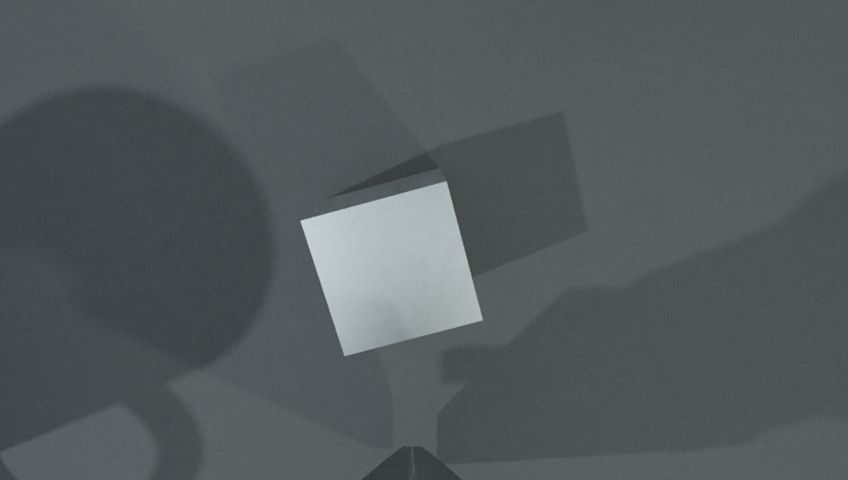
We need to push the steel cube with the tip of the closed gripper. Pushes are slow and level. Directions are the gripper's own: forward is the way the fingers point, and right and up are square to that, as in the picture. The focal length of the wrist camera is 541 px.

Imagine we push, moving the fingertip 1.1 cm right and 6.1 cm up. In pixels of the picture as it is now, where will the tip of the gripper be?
[454, 273]

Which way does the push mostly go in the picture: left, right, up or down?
up

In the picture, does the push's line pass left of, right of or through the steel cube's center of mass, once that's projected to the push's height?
Right of it

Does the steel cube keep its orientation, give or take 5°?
No
